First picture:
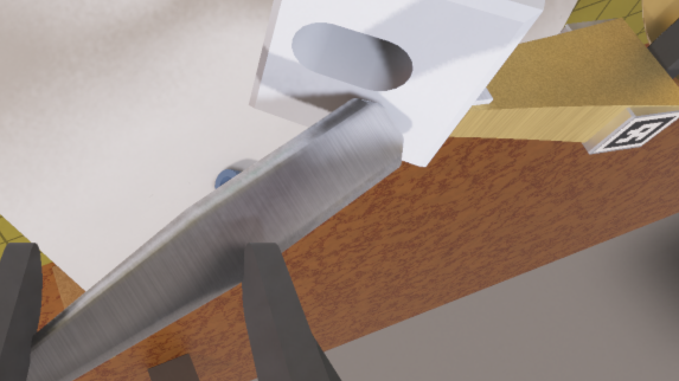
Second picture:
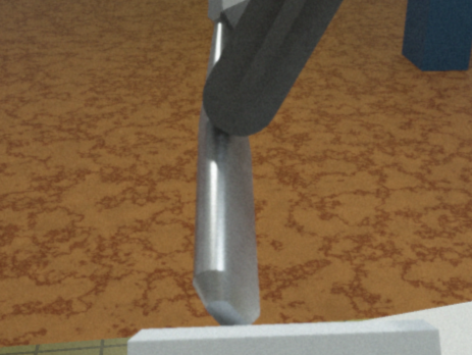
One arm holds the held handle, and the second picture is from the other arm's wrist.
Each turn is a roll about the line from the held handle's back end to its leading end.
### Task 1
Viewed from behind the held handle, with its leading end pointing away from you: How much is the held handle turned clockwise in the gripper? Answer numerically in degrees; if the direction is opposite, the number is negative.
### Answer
24

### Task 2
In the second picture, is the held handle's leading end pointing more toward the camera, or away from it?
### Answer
toward
